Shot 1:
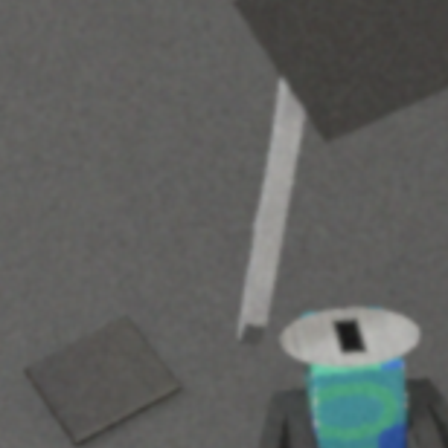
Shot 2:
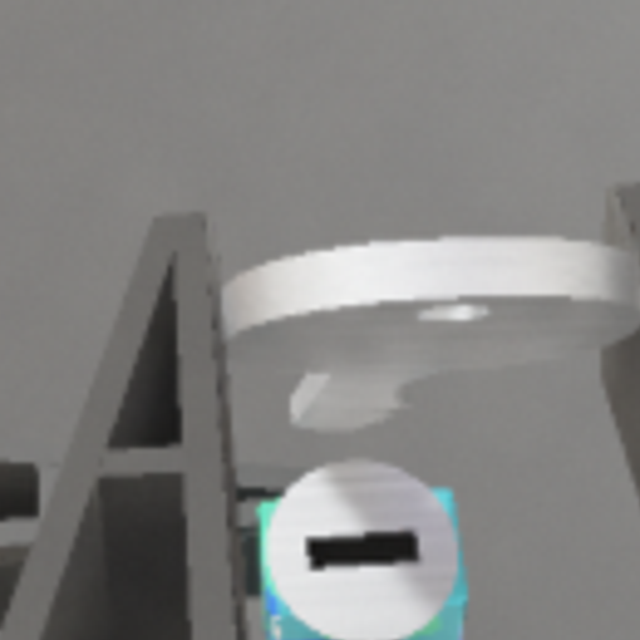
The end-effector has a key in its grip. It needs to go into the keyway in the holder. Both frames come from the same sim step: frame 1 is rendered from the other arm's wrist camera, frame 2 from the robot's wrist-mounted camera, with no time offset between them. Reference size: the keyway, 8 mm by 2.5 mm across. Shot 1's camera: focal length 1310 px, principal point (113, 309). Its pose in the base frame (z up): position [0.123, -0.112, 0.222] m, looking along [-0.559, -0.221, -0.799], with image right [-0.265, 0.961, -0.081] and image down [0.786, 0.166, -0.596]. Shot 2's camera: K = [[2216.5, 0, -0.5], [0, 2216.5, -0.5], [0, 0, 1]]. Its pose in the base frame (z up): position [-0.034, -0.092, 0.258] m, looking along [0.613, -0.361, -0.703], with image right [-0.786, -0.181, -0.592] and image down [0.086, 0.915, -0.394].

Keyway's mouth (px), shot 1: (349, 336)
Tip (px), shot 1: (248, 340)
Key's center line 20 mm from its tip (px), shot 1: (283, 143)
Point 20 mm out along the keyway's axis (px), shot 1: (338, 142)
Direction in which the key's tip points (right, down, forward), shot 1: [-0.13, 0.94, 0.32]
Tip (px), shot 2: (337, 416)
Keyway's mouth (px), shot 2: (362, 550)
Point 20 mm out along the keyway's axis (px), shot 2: (369, 444)
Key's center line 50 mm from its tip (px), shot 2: (461, 272)
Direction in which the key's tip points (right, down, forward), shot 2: [0.01, 0.33, 0.94]
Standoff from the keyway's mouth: 0.001 m
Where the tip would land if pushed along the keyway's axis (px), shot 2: (337, 421)
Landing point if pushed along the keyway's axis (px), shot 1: (248, 348)

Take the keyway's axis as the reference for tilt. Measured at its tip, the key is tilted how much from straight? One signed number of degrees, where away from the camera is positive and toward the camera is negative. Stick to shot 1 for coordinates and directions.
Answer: -6°

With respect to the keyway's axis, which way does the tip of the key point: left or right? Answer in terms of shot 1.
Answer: Left

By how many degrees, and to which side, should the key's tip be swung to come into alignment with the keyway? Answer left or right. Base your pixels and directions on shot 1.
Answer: 14 degrees, right

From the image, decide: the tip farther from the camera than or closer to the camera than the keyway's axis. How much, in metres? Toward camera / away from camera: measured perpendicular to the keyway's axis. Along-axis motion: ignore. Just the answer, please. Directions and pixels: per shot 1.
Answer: Closer, 0.001 m

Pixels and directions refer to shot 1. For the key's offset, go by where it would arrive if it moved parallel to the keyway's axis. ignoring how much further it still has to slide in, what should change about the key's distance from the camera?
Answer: make it farther

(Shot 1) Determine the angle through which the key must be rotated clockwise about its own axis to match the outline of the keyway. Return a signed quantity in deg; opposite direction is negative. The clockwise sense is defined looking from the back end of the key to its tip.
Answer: -1
